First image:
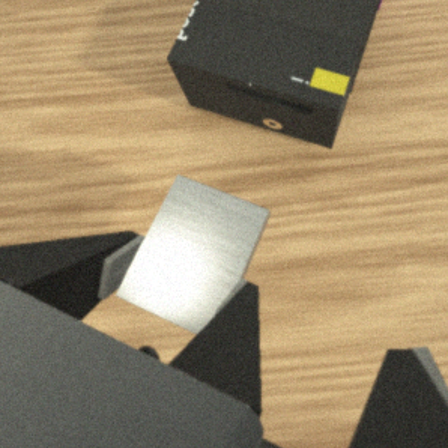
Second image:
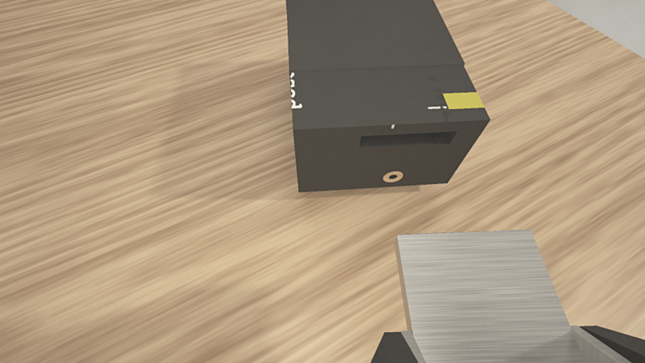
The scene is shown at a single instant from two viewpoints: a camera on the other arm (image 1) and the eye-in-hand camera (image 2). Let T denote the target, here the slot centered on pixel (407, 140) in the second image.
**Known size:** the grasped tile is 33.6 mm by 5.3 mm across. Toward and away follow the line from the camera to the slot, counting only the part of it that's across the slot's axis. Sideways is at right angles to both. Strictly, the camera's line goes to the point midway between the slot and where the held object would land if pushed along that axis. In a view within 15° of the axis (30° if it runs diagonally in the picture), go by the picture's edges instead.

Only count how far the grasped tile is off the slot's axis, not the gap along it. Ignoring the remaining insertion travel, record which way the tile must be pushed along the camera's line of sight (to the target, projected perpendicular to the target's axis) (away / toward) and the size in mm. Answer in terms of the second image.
Away, 12.2 mm
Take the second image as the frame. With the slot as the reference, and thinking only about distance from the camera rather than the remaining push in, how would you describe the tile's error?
Closer to the camera than the target
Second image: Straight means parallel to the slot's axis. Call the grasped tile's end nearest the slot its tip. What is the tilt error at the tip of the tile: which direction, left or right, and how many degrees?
Right, 3°
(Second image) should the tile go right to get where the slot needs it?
no
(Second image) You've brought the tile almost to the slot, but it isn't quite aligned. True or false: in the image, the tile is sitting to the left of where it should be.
False
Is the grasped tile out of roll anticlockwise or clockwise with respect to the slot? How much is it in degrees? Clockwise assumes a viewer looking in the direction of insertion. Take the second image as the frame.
Anticlockwise, 4°
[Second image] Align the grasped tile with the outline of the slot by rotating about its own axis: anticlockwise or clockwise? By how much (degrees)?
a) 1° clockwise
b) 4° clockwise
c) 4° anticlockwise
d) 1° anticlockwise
b
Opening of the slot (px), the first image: (269, 99)
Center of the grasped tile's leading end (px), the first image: (224, 193)
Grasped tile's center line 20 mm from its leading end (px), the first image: (197, 250)
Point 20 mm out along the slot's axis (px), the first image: (251, 144)
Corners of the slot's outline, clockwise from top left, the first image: (225, 82), (312, 107), (312, 115), (228, 90)
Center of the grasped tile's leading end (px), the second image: (459, 235)
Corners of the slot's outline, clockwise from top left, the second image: (361, 136), (457, 131), (450, 143), (358, 148)
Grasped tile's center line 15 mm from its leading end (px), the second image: (476, 295)
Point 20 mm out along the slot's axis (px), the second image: (420, 186)
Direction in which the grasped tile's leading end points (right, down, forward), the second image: [-0.02, -0.85, 0.53]
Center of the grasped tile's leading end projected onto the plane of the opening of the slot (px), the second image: (419, 113)
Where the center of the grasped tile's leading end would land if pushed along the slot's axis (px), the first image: (268, 82)
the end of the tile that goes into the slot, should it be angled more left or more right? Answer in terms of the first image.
left
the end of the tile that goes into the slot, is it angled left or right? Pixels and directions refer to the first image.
right
